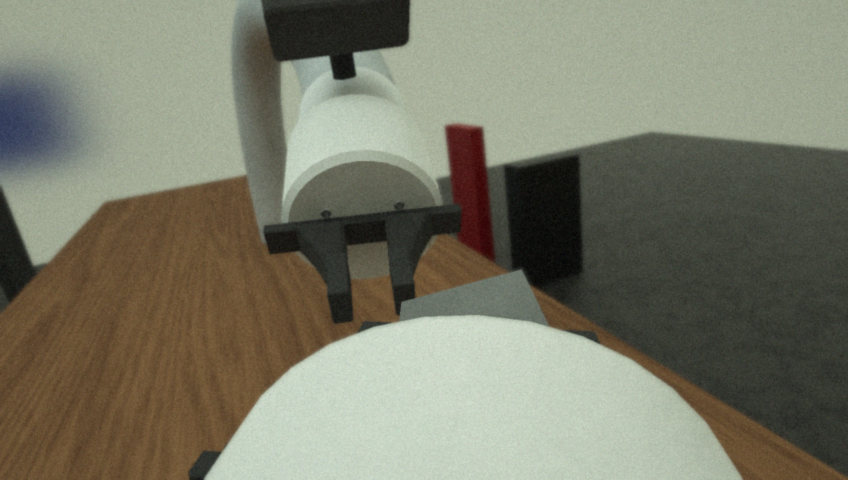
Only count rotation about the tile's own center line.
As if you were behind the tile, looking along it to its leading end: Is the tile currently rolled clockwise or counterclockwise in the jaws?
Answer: Counterclockwise
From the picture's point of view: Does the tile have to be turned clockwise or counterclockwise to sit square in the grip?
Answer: Clockwise
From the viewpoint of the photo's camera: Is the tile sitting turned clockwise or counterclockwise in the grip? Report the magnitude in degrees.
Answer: Counterclockwise, 16°
